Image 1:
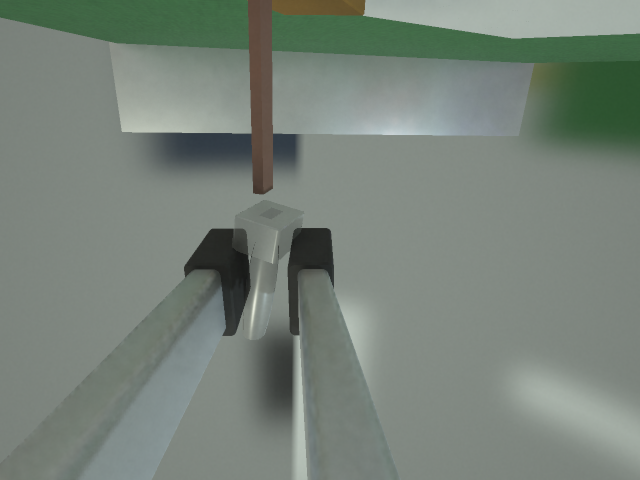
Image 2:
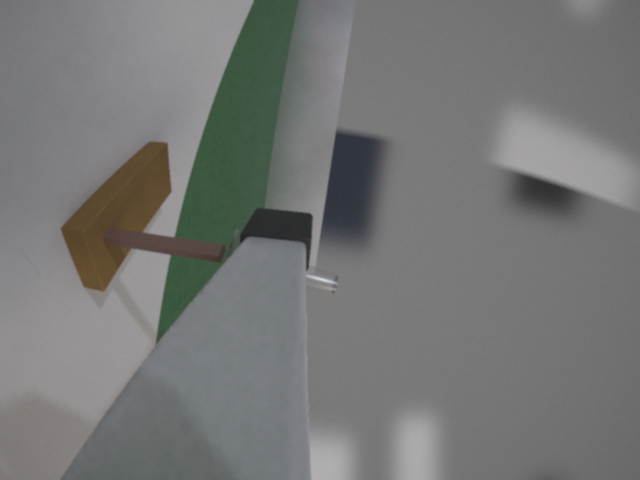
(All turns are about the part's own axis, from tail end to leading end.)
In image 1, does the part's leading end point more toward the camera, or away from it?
toward
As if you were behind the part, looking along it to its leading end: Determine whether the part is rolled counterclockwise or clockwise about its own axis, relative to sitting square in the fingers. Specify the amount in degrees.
counterclockwise, 20°
